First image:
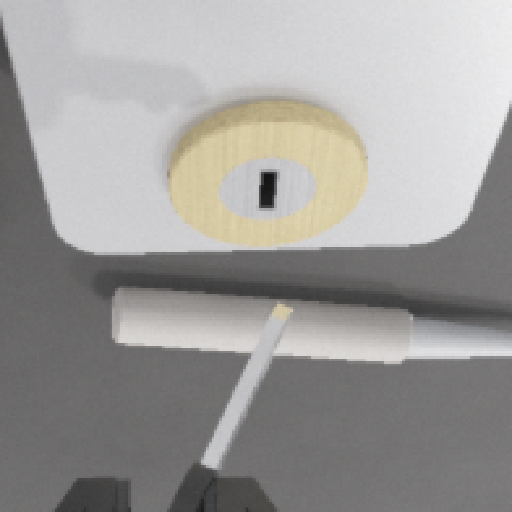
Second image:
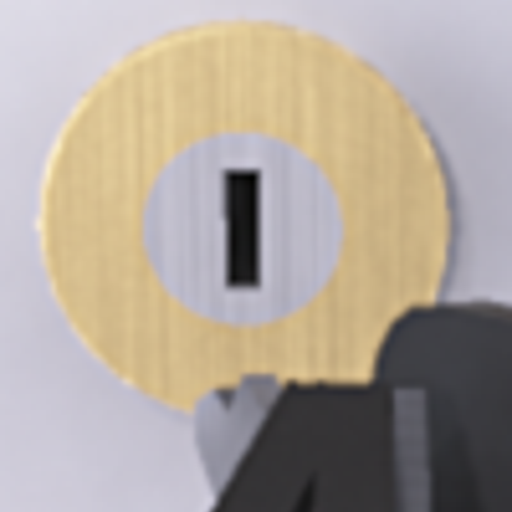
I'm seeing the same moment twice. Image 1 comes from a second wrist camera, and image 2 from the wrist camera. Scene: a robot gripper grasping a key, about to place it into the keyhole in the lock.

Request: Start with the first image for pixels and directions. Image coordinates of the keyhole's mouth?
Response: (267, 189)

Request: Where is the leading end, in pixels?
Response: (284, 309)

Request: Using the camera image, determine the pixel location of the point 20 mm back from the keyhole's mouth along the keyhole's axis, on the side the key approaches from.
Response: (273, 308)

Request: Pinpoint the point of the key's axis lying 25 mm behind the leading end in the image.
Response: (207, 473)

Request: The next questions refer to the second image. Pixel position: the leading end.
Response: (209, 422)

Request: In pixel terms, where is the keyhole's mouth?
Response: (242, 229)

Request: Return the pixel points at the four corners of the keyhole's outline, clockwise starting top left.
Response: (223, 169), (259, 169), (261, 289), (225, 289)

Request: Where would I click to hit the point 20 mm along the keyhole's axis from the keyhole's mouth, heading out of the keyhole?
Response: (228, 313)

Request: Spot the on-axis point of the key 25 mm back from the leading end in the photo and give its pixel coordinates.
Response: (392, 495)

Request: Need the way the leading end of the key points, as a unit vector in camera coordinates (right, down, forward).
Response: [-0.51, 0.05, 0.86]

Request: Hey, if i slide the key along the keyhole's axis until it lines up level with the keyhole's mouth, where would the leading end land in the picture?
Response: (228, 308)

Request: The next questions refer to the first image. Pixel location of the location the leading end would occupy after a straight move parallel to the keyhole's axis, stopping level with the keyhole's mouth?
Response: (277, 162)

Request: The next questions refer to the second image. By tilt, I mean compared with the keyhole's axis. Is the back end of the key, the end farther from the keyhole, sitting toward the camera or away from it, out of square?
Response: Toward the camera

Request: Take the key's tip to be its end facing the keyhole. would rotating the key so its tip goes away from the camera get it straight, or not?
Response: no

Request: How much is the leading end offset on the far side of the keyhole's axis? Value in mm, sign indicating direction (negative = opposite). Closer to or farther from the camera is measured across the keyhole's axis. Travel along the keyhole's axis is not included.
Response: +6

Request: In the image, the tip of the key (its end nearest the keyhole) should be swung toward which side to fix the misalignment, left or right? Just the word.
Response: right

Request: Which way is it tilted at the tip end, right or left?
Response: left

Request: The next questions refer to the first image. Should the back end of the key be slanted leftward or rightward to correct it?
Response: It should be slanted rightward.
